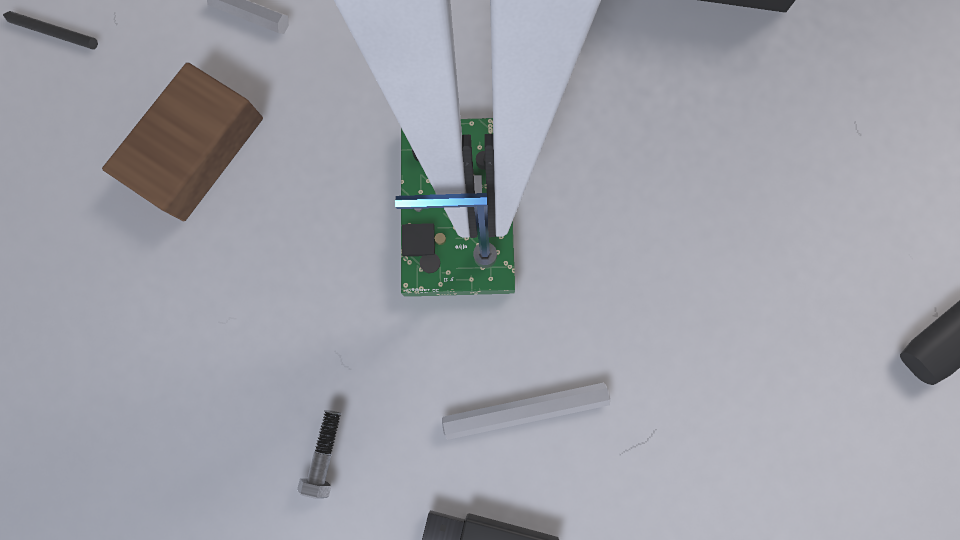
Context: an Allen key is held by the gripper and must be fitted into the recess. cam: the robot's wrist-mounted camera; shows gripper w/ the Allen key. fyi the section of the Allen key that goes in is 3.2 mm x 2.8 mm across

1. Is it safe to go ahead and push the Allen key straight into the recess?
Yes. It's lined up and straight, so guide it straight in.
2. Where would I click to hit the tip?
(484, 253)
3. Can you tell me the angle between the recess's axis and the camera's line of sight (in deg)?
13 degrees
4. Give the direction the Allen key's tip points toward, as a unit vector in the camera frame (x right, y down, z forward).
[0.03, 0.19, 0.98]
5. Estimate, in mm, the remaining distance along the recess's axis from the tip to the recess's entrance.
Unclear from nearly end-on: about 0 to 19 mm. A look from the side would settle it.
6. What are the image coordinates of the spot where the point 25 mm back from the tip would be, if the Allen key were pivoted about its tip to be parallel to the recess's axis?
(483, 234)
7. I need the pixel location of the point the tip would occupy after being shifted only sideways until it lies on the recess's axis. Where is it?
(485, 252)
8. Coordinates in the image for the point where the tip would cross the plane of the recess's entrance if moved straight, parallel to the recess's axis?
(485, 253)
